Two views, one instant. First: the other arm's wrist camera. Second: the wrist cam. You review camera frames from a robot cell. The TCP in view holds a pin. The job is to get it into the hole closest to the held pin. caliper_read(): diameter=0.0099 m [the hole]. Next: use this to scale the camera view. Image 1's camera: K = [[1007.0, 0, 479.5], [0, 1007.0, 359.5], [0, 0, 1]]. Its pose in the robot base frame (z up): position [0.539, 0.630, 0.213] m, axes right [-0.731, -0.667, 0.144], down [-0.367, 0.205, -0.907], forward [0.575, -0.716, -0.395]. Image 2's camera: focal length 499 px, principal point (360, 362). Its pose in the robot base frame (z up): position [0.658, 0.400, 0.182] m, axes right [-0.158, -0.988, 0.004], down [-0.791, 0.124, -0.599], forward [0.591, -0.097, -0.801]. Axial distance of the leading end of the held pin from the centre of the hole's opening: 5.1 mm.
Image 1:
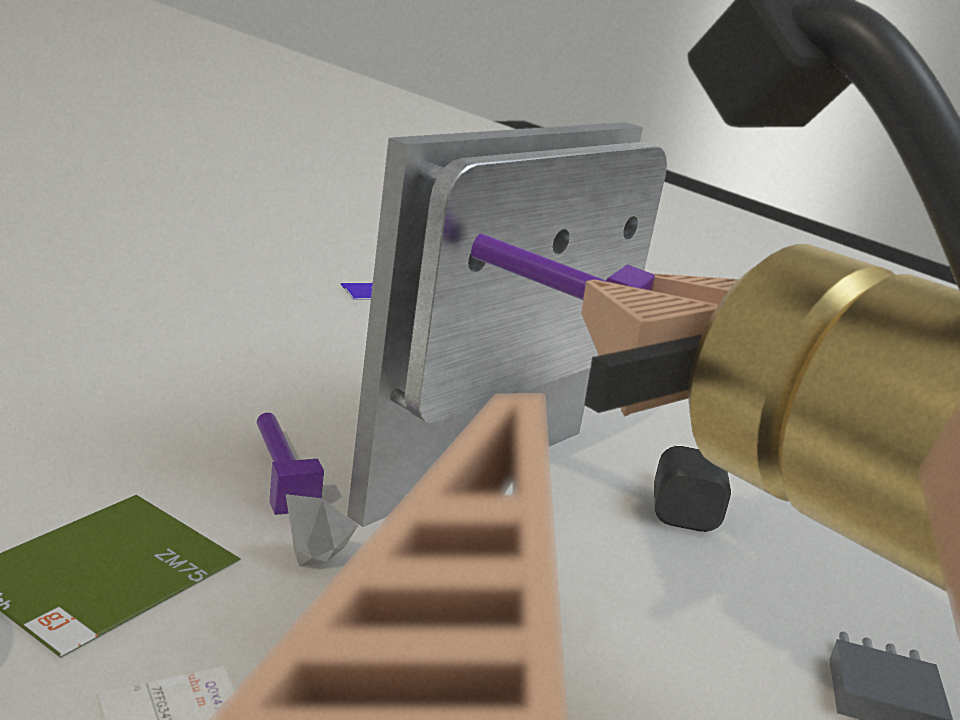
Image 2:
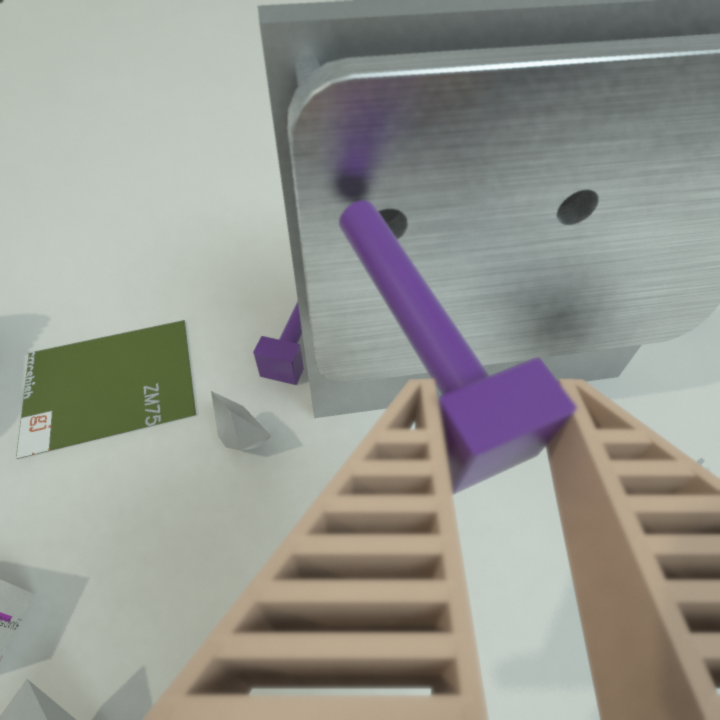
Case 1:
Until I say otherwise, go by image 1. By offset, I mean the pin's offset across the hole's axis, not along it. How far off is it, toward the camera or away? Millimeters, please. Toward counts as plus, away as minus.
+9.7 mm
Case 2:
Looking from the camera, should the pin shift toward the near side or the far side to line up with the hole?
Far side
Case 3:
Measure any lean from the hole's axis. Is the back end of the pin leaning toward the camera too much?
No
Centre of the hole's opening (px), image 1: (478, 258)
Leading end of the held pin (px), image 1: (477, 245)
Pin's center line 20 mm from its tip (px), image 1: (531, 266)
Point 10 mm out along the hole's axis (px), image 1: (500, 267)
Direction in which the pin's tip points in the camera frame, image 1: [-0.87, -0.37, 0.33]
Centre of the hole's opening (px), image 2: (386, 226)
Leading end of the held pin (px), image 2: (357, 217)
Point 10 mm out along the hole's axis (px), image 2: (395, 255)
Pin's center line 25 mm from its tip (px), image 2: (412, 303)
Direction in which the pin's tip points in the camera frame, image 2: [-0.41, -0.78, 0.48]
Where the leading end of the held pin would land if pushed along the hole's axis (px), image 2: (353, 203)
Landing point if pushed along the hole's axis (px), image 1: (466, 240)
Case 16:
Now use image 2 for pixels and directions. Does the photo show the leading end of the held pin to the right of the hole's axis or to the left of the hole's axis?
Left
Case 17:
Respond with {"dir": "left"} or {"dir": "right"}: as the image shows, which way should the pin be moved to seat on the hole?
{"dir": "right"}
